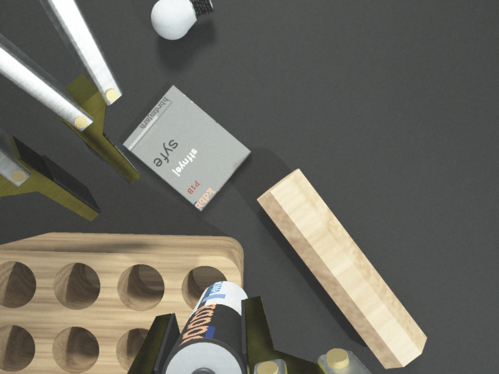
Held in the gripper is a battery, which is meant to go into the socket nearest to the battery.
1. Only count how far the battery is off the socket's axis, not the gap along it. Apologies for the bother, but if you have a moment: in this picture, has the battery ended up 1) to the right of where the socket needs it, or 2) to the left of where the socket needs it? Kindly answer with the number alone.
1
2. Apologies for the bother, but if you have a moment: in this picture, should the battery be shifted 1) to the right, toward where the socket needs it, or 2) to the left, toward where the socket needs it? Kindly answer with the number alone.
2
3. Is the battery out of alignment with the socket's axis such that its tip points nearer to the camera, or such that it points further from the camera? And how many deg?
Further, 3°
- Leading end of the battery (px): (224, 306)
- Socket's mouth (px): (205, 289)
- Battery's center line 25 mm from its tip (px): (219, 324)
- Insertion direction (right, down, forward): [0.00, -0.01, 1.00]
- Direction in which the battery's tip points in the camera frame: [0.01, 0.04, 1.00]
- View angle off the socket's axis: 17°
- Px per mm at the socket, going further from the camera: 2.1
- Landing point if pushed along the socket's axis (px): (227, 290)
